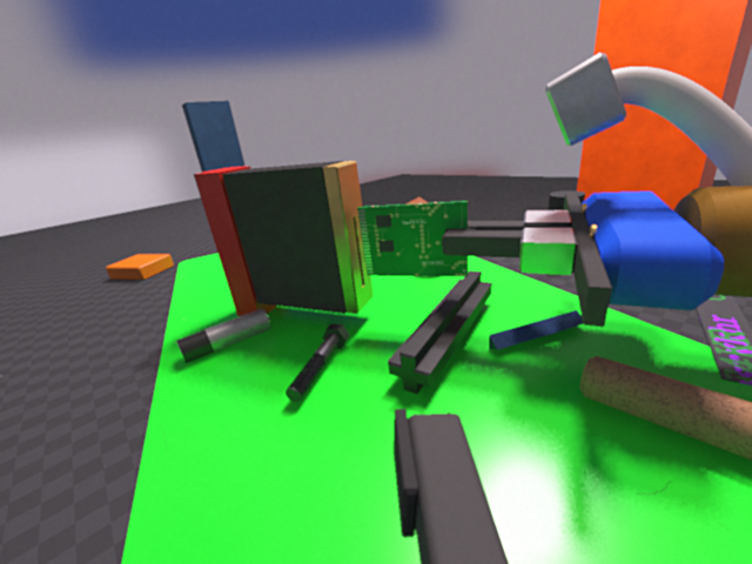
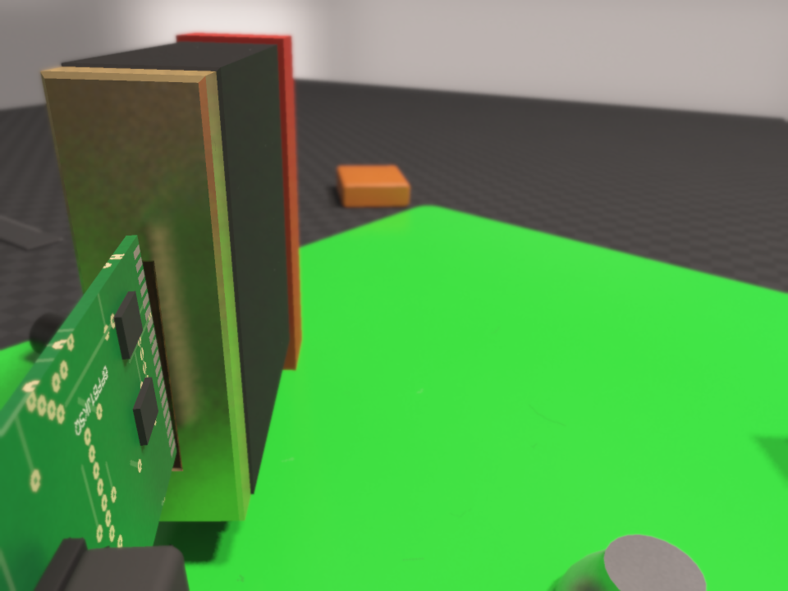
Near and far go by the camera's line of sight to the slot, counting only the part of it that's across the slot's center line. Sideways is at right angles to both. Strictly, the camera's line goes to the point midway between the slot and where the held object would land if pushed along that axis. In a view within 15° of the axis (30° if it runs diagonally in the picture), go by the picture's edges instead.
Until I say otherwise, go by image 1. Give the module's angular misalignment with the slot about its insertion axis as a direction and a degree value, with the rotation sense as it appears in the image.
anticlockwise 2 deg

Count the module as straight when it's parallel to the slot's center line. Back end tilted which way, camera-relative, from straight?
Away from the camera.

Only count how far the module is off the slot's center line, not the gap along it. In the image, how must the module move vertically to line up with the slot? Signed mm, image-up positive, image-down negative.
-6 mm

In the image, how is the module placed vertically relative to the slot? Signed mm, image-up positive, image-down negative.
+6 mm

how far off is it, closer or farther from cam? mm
closer, 2 mm

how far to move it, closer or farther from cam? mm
farther, 2 mm

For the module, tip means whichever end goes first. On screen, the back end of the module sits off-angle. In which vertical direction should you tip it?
Down

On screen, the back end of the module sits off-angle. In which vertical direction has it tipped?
Up

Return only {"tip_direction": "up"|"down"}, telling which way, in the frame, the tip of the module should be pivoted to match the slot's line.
{"tip_direction": "up"}
